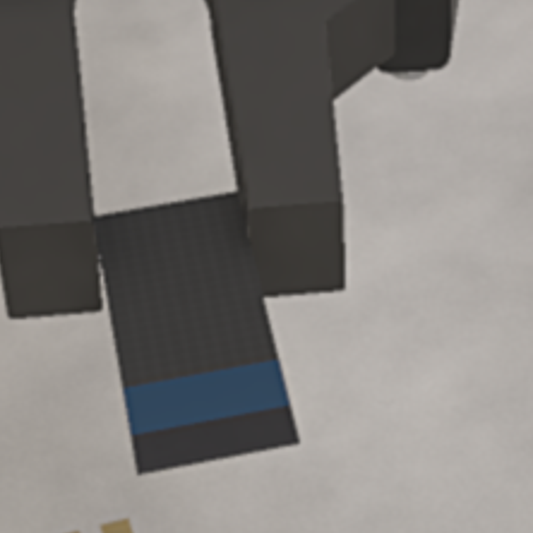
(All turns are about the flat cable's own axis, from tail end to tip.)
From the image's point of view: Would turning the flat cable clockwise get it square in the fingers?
yes
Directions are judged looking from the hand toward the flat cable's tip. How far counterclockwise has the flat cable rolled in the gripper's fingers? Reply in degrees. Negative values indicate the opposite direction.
-5
